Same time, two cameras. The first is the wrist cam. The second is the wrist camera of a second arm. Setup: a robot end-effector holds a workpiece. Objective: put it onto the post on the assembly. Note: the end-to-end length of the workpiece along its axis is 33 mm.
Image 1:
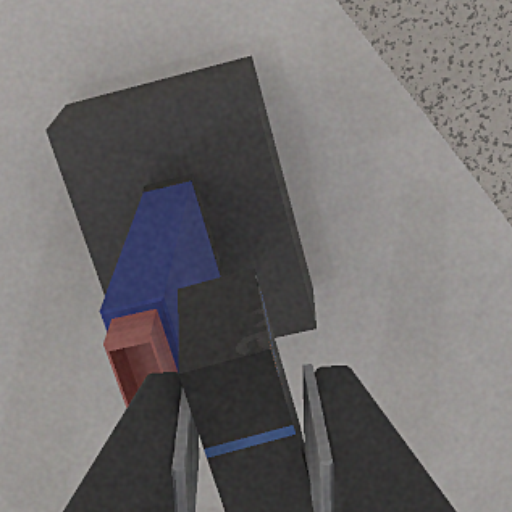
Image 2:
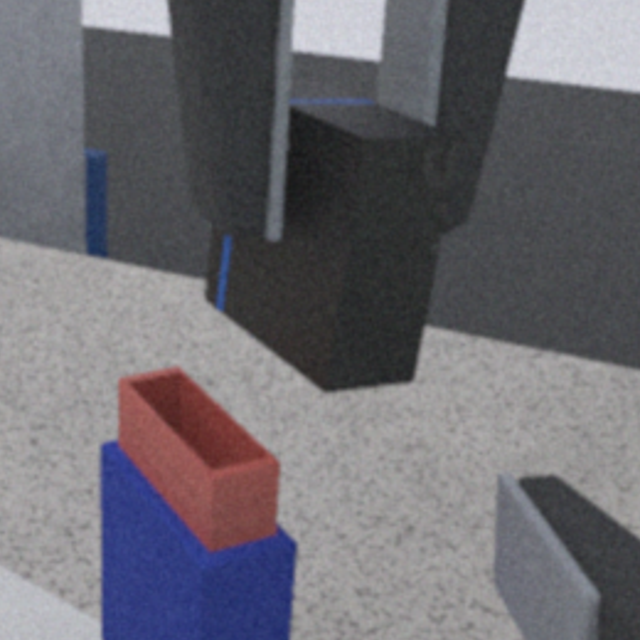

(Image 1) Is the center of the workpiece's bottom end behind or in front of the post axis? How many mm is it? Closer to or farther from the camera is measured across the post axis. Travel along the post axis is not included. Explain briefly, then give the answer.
Image 1: leading end at (240, 358), post at (149, 402)
Image 2: leading end at (302, 340), post at (194, 417)
Let g be the gap along the axis, d the offset away from image 1's camera, and s the offset to the right in image 1
s ≈ 15.7 mm
In image 1 it looks -11.3 mm out along the axis: 0.53 g + 0.84 d - 0.07 s = -11.3
In image 2 it looks 11.2 mm out along the axis: 0.87 g - 0.48 d + 0.03 s = 11.2
Solving: g = 4.2 mm, d = -14.8 mm
Final answer: In front, 14.8 mm

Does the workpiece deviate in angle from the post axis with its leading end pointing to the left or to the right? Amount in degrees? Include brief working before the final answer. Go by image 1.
Leading end at (240, 358)
30 mm back along its center line: (252, 445)
If it were straight, that would be at (235, 452)
The difference has a component of 16.3 px to the right
At about 6.5 px/mm, that's 16.3 / 6.5 = 2.5 mm
Its back end leans asin(2.5 / 30) = 5° that way, so its leading end points to the left
Final answer: Left, 5 deg

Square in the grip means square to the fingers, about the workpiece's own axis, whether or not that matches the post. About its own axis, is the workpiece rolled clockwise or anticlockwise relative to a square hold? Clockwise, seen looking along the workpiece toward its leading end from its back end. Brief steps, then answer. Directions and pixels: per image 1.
Across its leading end, its midline runs from (204, 368) to (277, 347)
Square in the fingers, that would run from (202, 360) to (278, 355)
So it's rolled about 13° anticlockwise
Final answer: Anticlockwise

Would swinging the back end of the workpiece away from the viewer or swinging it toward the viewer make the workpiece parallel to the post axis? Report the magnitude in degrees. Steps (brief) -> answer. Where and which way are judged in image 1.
If it were straight, the workpiece would be seen about 29° from end-on
It's seen about 27° from end-on
Its back end leans 29 - 27 = 2° toward the viewer, so its leading end points away from the viewer
Final answer: Away, 2 deg

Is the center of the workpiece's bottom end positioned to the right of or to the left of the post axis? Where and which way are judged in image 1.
Right

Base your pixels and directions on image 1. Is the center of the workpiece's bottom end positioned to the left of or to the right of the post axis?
Right
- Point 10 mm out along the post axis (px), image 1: (142, 431)
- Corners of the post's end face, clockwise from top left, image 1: (103, 344), (150, 333), (192, 457), (147, 467)
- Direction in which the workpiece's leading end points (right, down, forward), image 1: [-0.05, -0.36, 0.93]
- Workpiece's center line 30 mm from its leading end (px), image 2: (334, 126)
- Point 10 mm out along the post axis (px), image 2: (196, 347)
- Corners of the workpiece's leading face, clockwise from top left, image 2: (203, 301), (284, 294), (414, 383), (324, 395)
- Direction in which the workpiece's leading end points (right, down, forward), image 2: [-0.09, 0.92, 0.39]
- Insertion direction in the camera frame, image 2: [-0.01, 0.90, 0.44]
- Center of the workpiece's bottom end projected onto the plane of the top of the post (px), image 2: (300, 366)
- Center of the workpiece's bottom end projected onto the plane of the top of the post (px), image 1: (241, 347)

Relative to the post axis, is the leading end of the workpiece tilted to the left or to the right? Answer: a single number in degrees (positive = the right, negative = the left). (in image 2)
-4

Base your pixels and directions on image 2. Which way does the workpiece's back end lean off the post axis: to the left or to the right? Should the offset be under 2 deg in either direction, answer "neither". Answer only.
Right
